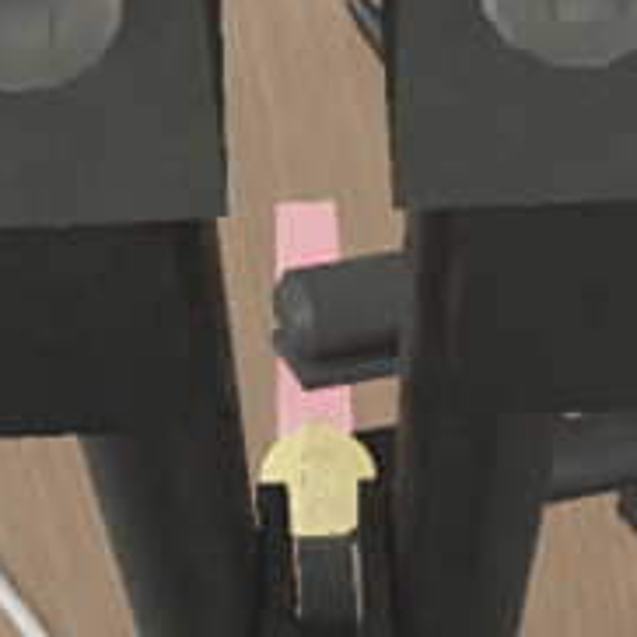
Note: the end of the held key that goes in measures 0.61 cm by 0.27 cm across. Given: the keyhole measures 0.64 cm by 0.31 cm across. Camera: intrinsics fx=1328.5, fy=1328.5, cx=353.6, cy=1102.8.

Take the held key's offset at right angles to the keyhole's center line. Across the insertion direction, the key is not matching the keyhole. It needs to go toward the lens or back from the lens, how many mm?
Back from the lens, 11 mm.

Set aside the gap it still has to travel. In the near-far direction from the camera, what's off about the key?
It's too near the camera.

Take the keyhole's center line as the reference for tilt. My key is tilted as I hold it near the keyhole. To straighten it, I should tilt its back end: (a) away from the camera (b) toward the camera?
a

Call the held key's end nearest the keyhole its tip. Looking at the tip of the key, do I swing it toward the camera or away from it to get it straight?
Toward
